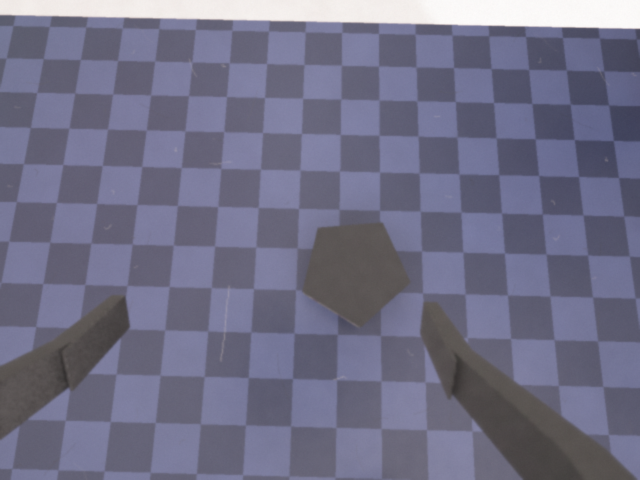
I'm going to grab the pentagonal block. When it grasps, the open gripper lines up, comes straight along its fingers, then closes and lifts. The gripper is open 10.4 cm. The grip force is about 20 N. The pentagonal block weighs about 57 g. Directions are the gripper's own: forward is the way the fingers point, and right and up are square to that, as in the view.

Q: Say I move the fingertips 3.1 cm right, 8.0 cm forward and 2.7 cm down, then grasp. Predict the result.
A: The fingers miss it, and close on air.

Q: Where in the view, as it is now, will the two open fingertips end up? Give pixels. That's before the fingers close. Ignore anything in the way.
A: (256, 286) and (438, 290)

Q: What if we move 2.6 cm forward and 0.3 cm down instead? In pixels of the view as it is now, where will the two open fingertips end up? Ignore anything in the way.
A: (158, 287) and (405, 293)

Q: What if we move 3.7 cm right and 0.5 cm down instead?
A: (233, 326) and (524, 333)

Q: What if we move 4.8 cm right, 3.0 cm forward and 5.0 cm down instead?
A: (275, 377) and (498, 382)

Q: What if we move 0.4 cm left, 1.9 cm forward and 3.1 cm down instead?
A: (148, 355) and (393, 360)

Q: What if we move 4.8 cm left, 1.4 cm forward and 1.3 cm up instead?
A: (14, 260) and (288, 266)

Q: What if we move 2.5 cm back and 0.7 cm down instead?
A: (92, 370) and (438, 378)

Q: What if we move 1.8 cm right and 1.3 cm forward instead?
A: (189, 296) and (459, 302)

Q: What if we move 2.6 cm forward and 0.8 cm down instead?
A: (159, 299) and (405, 304)
